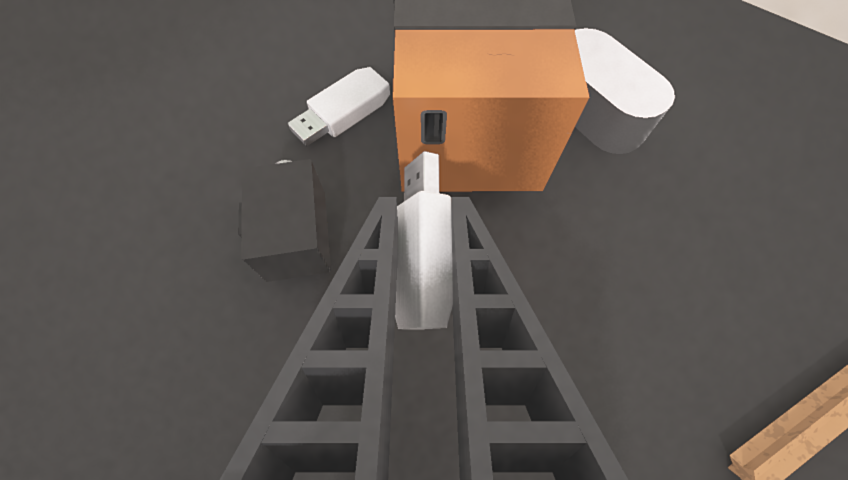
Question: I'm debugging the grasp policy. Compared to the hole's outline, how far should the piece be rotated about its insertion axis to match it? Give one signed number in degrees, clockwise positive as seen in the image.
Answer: -28.1°
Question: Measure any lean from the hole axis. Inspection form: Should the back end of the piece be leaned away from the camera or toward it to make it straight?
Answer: The back end should be leaned 10.8° toward the camera.
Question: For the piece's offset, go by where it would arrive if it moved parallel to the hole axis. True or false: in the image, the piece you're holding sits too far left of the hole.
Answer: True
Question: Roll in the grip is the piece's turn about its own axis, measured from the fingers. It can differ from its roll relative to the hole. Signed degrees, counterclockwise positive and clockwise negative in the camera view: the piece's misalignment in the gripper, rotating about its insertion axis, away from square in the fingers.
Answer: -28.2°
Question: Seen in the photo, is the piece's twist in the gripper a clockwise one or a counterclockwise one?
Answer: It's a clockwise twist.
